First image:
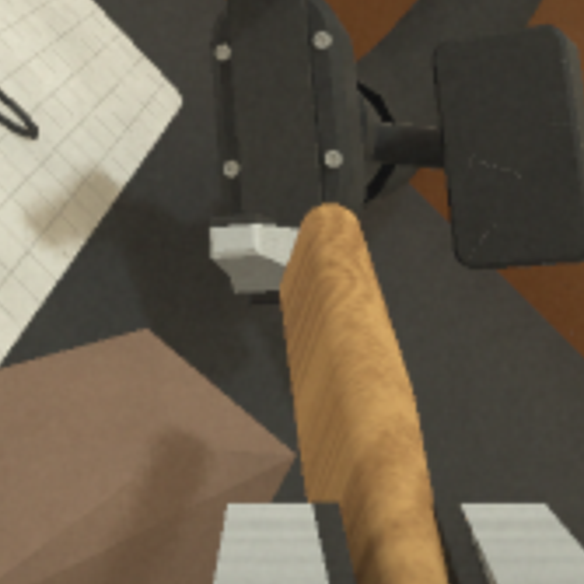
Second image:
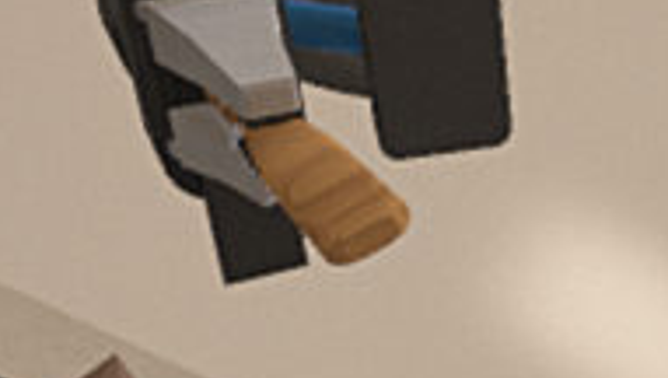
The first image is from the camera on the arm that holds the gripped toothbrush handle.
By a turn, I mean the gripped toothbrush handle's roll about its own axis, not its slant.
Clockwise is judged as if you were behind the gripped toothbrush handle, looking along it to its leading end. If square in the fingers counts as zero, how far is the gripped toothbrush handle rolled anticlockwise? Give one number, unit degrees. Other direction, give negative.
-17

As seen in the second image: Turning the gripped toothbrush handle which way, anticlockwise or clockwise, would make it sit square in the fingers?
clockwise

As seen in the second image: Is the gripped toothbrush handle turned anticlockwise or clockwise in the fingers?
anticlockwise
